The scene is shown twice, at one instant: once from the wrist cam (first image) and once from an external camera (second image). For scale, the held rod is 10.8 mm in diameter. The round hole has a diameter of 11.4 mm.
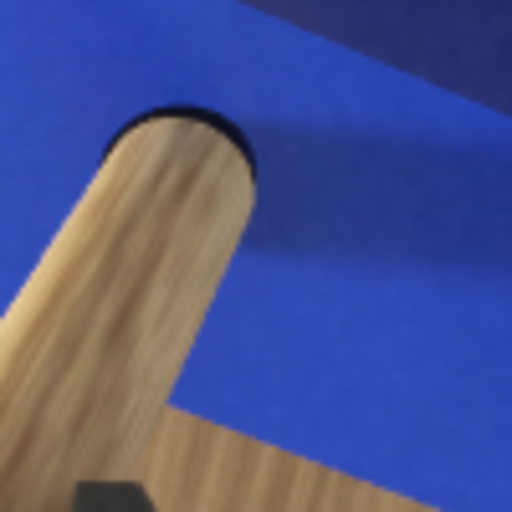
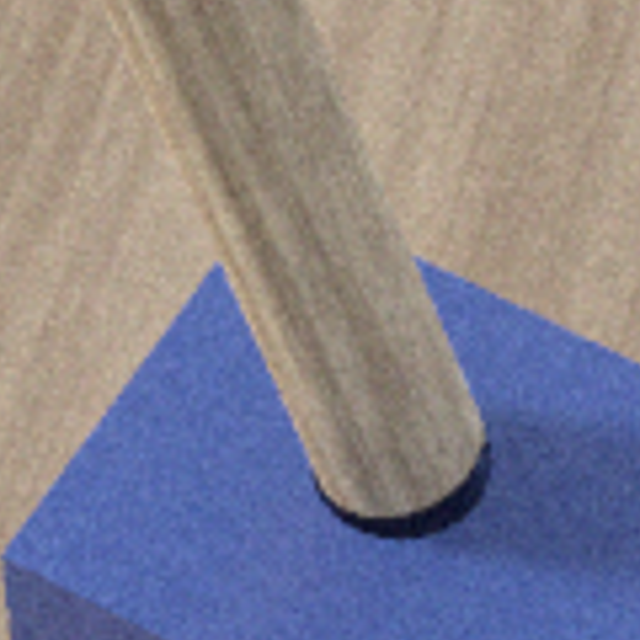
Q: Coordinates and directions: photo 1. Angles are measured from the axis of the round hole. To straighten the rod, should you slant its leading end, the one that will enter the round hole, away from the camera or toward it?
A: toward
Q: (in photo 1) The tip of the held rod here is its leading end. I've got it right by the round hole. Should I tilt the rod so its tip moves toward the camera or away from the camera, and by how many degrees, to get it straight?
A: Tip toward the camera, 9°
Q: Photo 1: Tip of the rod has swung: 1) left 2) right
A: 2
